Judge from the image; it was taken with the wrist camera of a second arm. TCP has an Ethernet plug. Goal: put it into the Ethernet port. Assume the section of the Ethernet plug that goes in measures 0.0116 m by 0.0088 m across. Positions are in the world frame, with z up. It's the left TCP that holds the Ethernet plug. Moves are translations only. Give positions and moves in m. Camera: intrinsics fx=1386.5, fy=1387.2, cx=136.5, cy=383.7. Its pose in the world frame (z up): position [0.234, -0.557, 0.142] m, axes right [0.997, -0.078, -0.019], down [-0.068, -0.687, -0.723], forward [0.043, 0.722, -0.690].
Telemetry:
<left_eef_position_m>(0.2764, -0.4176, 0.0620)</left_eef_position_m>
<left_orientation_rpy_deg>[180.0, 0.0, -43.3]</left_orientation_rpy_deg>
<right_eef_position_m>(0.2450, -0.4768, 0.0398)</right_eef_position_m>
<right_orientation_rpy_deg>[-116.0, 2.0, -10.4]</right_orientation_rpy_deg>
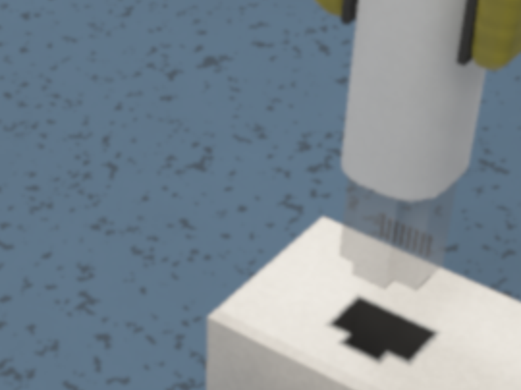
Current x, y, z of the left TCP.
(0.2764, -0.4176, 0.0620)
